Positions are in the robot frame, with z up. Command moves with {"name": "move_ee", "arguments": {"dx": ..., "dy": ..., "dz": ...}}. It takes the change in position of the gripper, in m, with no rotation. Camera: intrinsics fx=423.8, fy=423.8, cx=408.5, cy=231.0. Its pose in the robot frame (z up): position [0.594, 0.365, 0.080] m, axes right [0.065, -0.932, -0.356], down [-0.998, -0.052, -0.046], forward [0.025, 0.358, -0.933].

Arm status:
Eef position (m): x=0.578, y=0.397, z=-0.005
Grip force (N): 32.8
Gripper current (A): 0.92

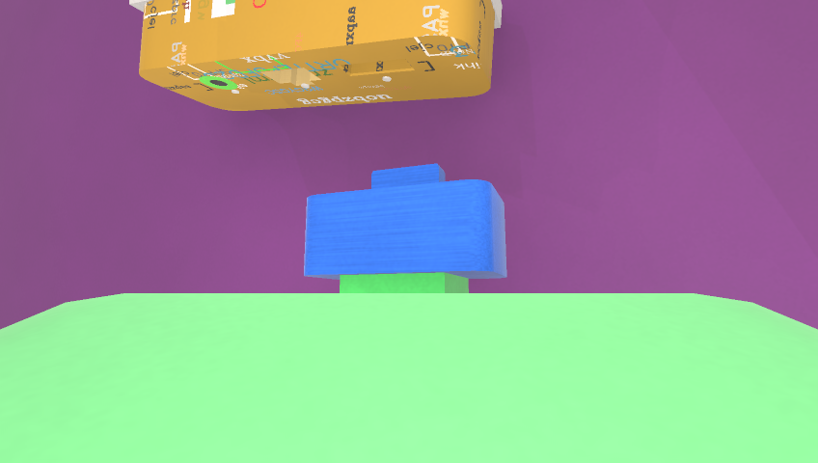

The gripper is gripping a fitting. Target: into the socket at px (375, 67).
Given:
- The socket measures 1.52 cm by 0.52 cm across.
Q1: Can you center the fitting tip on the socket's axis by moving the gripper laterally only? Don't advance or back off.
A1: {"name": "move_ee", "arguments": {"dx": 0.000, "dy": 0.009, "dz": 0.001}}
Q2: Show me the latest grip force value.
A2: 32.8 N
